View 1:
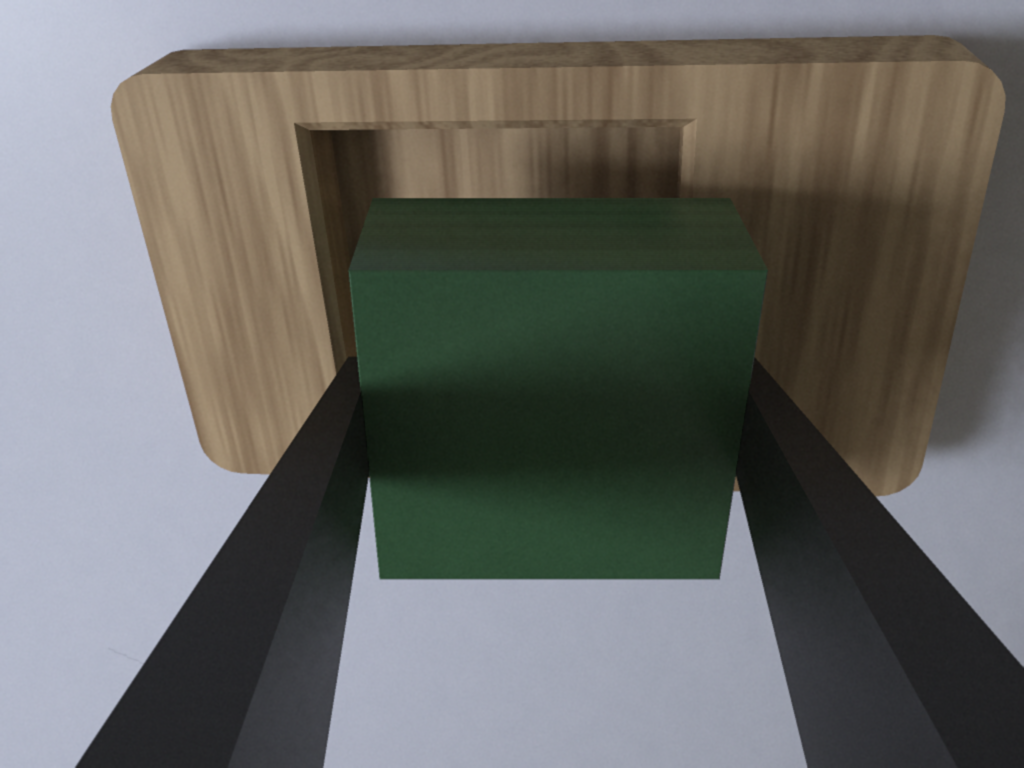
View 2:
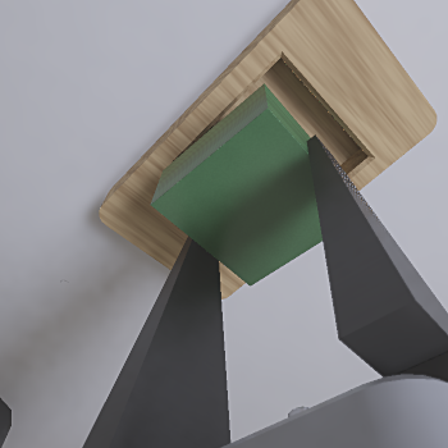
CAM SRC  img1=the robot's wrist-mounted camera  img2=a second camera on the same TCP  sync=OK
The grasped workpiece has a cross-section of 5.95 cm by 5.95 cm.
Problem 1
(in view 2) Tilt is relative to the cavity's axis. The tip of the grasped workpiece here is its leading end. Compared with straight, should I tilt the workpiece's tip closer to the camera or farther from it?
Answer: Farther from the camera.
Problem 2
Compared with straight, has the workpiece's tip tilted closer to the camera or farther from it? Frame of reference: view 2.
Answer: Closer to the camera.
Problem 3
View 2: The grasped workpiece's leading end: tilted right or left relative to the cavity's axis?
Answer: Right
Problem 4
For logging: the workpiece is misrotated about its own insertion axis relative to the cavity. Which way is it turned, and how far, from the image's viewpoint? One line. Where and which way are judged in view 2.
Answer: clockwise 3 degrees
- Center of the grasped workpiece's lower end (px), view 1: (547, 351)
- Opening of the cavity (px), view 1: (500, 301)
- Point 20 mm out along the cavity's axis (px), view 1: (486, 355)
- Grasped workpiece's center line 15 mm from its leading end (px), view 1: (550, 396)
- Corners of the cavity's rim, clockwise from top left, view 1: (306, 133), (684, 130), (667, 446), (355, 436)
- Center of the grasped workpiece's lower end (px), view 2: (255, 175)
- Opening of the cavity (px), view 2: (275, 160)
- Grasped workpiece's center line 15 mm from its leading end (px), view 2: (256, 192)
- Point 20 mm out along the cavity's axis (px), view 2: (282, 178)
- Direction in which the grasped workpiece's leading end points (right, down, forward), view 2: [0.00, -0.53, 0.85]
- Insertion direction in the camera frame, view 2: [-0.08, -0.46, 0.88]
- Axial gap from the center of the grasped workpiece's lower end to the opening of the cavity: 9.5 mm
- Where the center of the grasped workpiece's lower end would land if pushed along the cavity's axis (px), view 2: (253, 166)
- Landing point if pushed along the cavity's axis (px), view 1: (552, 326)
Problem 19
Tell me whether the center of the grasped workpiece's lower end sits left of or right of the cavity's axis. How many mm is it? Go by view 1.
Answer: 10.6 mm right
